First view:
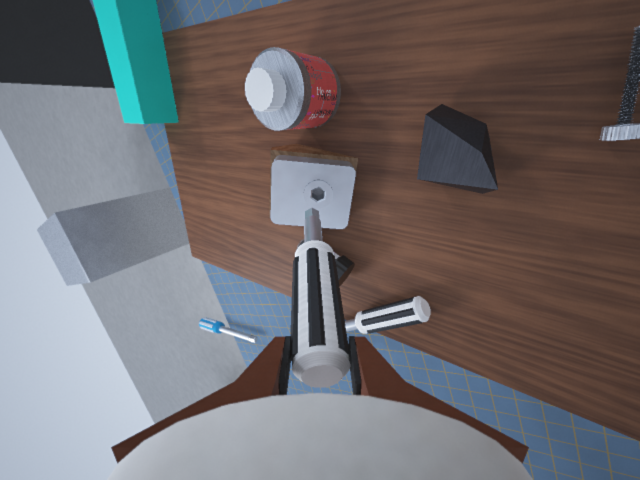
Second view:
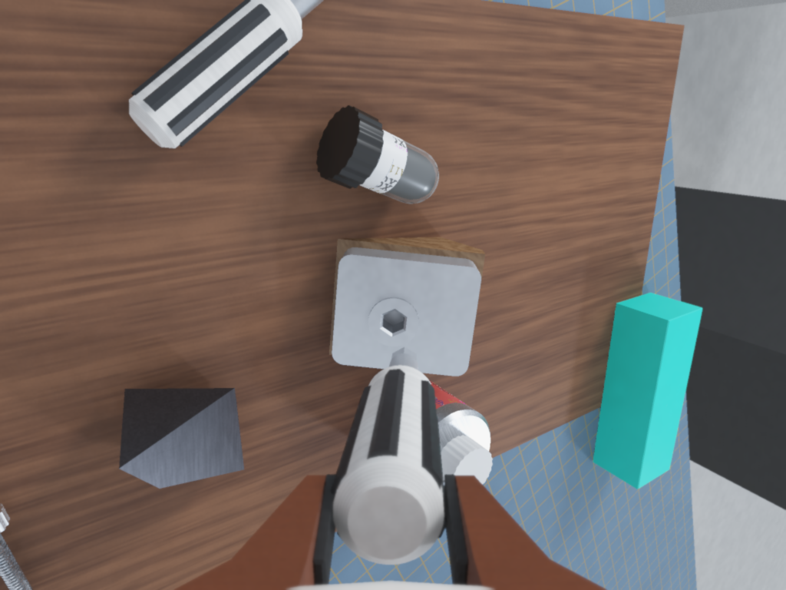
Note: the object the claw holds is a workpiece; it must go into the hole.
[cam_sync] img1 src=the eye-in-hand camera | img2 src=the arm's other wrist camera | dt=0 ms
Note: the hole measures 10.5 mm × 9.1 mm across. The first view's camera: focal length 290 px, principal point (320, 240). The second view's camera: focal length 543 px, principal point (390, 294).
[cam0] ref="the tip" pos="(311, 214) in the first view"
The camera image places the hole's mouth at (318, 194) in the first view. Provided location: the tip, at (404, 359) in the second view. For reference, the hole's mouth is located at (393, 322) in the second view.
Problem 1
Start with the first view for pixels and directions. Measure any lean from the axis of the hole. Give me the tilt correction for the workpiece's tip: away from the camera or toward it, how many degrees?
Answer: Away from the camera, 7°
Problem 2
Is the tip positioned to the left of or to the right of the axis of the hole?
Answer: left
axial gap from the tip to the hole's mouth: 38.4 mm
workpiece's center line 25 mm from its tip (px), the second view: (402, 380)
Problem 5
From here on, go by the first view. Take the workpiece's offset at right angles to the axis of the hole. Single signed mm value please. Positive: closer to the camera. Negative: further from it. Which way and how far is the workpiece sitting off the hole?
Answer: 1.2
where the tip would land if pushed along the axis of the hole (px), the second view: (404, 325)
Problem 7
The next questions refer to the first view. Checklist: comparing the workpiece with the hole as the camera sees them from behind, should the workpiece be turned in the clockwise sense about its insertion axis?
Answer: Yes
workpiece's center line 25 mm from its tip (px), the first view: (313, 237)
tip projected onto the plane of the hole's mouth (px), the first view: (311, 193)
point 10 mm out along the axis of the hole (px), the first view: (318, 199)
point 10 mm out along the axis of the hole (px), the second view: (392, 330)
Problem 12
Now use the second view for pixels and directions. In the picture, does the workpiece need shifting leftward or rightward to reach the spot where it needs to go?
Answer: It needs shifting leftward.
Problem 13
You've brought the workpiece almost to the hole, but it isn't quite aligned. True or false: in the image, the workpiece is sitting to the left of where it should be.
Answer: False
